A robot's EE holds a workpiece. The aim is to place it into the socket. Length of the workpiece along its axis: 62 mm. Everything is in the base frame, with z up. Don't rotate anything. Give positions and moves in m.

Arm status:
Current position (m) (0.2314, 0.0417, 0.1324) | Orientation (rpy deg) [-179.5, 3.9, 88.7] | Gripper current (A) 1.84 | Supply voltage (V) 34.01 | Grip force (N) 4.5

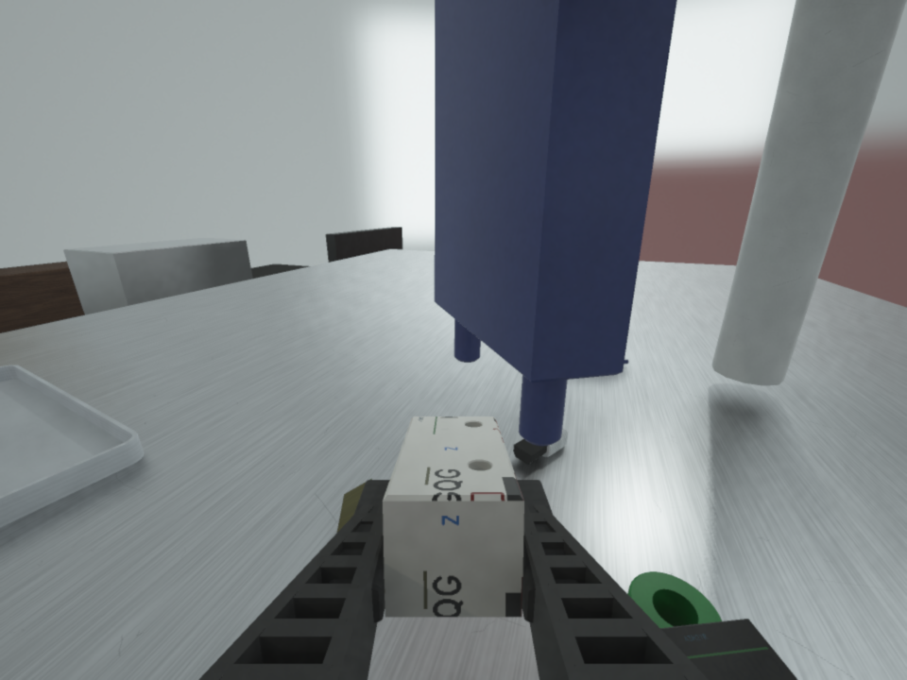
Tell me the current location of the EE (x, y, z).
(0.2314, 0.0417, 0.1324)
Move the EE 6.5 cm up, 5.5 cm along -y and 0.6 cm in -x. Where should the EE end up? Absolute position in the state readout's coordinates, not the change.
(0.2254, -0.0133, 0.1974)
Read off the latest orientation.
[-179.5, 3.9, 88.7]
